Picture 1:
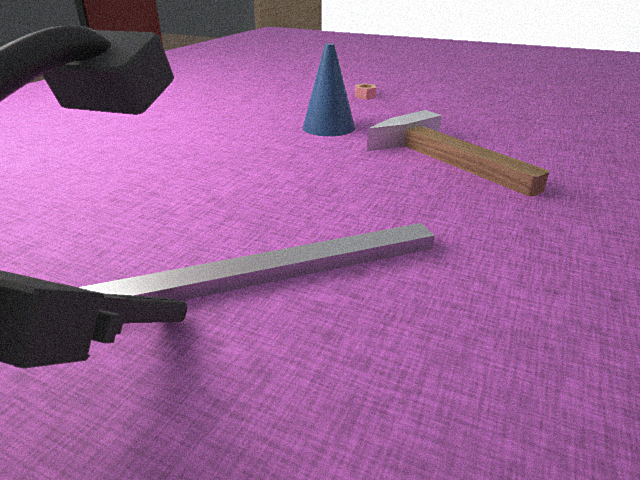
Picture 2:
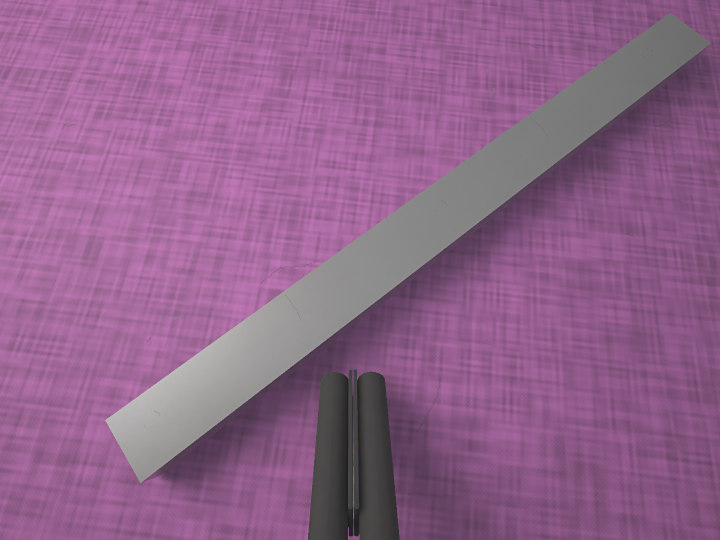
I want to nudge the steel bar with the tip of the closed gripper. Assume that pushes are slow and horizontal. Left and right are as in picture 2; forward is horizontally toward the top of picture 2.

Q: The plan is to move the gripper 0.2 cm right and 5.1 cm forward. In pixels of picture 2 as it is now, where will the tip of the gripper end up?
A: (360, 238)

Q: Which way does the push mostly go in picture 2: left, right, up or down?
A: up

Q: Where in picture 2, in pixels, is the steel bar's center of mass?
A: (455, 207)

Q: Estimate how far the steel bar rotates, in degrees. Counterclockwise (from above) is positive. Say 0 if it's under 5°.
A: -12
